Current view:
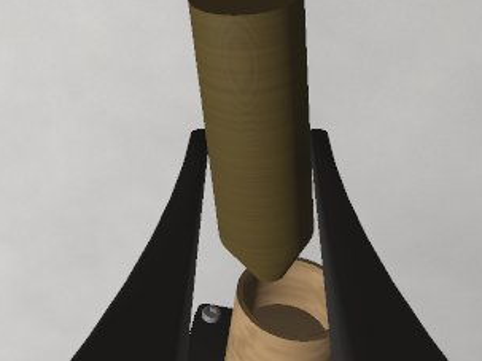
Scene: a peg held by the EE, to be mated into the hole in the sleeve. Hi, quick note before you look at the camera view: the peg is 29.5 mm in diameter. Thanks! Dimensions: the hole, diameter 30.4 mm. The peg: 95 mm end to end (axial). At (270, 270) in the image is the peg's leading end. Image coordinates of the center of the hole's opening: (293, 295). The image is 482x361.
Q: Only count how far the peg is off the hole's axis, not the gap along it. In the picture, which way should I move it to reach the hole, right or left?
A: right
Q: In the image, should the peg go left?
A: No
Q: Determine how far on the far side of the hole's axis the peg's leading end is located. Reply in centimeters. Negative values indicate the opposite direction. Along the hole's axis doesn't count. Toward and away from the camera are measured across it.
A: 0.50
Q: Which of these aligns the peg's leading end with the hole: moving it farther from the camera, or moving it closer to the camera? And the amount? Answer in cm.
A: 0.50 cm closer
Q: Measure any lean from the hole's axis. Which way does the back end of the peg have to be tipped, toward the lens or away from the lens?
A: Away from the lens
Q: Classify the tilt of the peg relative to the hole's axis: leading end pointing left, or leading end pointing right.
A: right
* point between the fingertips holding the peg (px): (259, 134)
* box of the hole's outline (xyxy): [246, 262, 341, 333]
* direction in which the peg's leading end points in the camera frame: [0.07, 0.87, 0.49]
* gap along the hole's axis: 0.34 cm
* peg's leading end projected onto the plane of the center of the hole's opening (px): (268, 278)
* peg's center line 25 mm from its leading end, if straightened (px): (281, 208)
